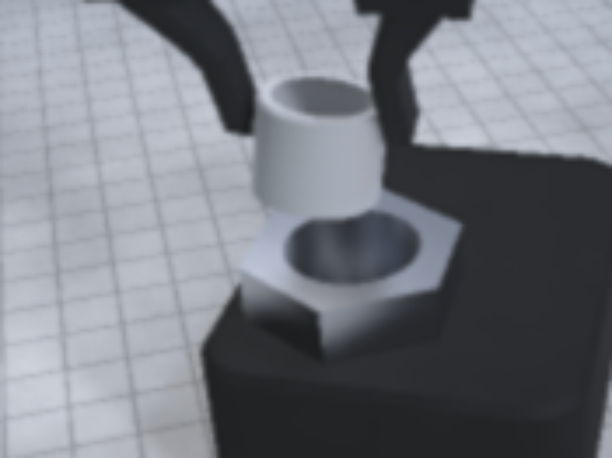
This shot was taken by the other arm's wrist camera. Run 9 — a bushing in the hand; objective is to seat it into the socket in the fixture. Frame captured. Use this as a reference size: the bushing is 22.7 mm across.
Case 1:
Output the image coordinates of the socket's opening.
x=352, y=245

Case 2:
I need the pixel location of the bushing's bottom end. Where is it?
x=315, y=189

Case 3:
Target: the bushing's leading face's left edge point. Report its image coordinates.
x=251, y=186

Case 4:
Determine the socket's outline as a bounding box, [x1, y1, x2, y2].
[283, 209, 421, 284]

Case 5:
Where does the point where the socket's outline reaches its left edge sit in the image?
x=282, y=251

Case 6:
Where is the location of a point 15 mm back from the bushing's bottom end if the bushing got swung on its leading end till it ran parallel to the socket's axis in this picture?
x=308, y=113

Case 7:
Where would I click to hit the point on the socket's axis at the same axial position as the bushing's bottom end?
x=348, y=190

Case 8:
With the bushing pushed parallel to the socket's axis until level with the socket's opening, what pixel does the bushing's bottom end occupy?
x=320, y=244

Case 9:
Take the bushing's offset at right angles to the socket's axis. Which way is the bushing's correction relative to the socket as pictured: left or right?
Right

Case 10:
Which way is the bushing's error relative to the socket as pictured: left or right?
Left

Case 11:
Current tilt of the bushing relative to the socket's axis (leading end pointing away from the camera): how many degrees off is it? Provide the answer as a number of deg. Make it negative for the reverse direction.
-4

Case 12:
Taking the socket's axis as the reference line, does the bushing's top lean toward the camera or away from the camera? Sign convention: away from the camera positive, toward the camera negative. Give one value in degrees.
4

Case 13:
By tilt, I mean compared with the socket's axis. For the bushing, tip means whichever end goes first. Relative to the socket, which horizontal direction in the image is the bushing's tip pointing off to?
Left

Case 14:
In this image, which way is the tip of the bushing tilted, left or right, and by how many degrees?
Left, 9 degrees

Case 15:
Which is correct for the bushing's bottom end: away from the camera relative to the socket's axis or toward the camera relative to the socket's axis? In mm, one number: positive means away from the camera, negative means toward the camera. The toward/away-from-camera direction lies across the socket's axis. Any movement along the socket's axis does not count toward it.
1.3
